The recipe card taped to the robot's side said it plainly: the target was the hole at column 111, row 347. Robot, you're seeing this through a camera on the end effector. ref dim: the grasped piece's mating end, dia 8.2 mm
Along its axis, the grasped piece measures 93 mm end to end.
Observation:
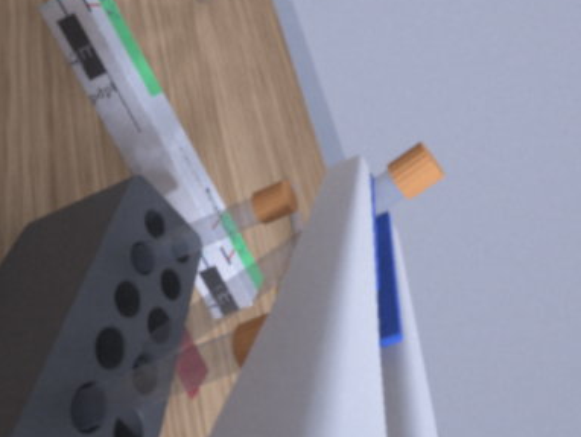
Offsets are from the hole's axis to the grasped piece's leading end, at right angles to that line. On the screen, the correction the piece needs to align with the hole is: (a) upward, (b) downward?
(a) upward
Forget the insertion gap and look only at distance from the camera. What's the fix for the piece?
Move it toward the camera.
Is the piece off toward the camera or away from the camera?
away from the camera
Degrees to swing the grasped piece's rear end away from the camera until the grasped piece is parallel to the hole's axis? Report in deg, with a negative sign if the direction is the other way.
+4
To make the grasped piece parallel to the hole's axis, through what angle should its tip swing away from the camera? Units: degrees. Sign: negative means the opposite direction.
-4
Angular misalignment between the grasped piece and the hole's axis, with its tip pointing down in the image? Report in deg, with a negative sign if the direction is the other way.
+11
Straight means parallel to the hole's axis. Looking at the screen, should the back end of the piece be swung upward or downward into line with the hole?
downward
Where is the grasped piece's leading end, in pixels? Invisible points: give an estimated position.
(148, 354)
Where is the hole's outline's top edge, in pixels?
(107, 327)
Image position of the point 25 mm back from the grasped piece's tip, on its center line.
(219, 305)
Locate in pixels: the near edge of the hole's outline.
(96, 352)
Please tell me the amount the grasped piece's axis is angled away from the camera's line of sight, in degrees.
49
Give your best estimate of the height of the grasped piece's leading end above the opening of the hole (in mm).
5.0
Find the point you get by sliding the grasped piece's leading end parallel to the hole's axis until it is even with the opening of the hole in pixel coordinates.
(132, 360)
